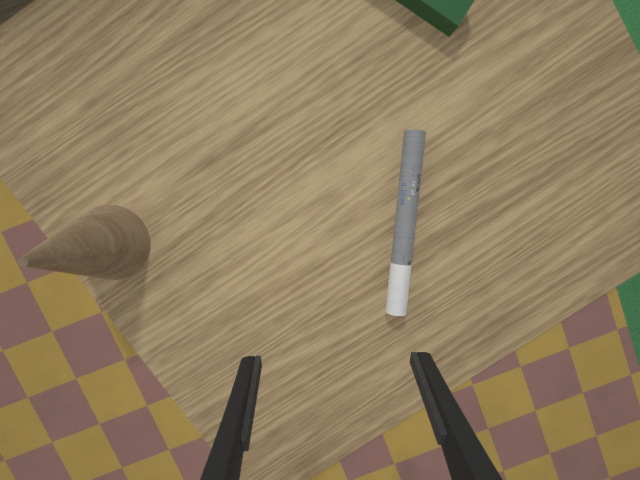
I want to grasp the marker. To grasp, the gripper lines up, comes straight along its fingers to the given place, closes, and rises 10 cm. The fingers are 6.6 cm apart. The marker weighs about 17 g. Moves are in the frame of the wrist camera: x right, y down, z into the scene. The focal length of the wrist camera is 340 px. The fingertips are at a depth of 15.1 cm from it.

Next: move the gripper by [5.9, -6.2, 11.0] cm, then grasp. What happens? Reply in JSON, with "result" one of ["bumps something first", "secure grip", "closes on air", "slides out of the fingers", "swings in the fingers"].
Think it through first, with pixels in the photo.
Open fingertips: [362, 228] and [448, 227]
Their height above the table: 1.0 cm
Way in: clear.
The fingers overlap it by 0.8 cm from their tips.
Width at the pads: 1.5 cm
Once gripped, the pads press on it about 10° from head-on.
Weight: about 17 g
Center of mass: [405, 225]
The pads can hold that.
Answer: {"result": "secure grip"}

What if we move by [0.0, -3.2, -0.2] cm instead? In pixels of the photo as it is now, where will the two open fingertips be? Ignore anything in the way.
[260, 287] and [411, 284]

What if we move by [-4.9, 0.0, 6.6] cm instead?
[202, 323] and [306, 321]

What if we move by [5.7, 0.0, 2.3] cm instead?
[381, 344] and [509, 341]

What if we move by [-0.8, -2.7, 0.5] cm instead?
[246, 298] and [390, 295]

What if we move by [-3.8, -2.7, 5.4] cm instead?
[213, 283] and [323, 281]

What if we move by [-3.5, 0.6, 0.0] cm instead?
[182, 373] and [331, 369]

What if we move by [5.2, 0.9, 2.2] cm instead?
[371, 361] and [500, 358]

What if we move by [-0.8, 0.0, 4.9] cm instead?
[261, 330] and [373, 328]
